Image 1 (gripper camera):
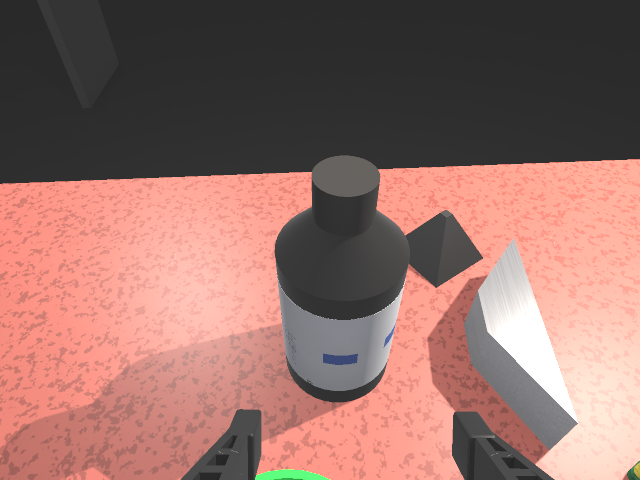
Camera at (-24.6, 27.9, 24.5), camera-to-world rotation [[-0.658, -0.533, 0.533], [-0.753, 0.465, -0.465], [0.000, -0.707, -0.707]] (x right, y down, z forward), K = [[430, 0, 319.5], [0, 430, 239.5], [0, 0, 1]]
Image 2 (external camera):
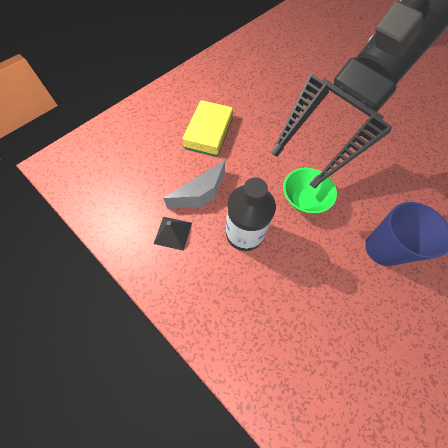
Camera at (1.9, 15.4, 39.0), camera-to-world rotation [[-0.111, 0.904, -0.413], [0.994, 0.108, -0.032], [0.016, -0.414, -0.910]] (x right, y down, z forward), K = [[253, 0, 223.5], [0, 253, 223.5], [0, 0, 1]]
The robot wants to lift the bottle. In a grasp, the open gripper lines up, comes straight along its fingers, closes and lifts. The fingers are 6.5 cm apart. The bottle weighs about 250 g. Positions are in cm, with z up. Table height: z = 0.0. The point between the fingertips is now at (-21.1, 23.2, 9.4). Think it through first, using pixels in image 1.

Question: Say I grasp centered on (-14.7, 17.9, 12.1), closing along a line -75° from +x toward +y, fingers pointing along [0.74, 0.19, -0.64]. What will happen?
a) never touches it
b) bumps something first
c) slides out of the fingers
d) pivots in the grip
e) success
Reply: Open fingertips: (297, 258) and (378, 175)
Their height above the table: 12.1 cm
Way in: clear.
The fingers overlap it by 2.2 cm from their tips.
Width at the pads: 2.8 cm
Once gripped, the pads press on it about 25° from head-on.
Weight: about 250 g
Center of mass: (339, 298)
The pads can hold that.
Answer: e
